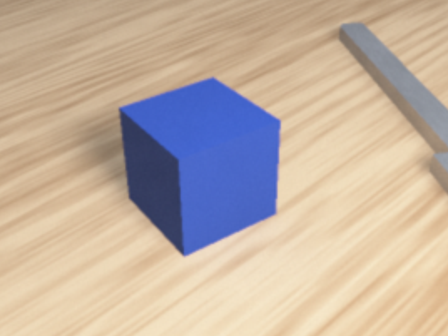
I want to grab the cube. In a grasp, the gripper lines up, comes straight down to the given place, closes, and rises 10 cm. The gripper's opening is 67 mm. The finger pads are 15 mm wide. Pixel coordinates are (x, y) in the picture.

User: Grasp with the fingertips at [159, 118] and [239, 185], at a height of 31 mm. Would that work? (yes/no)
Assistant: yes
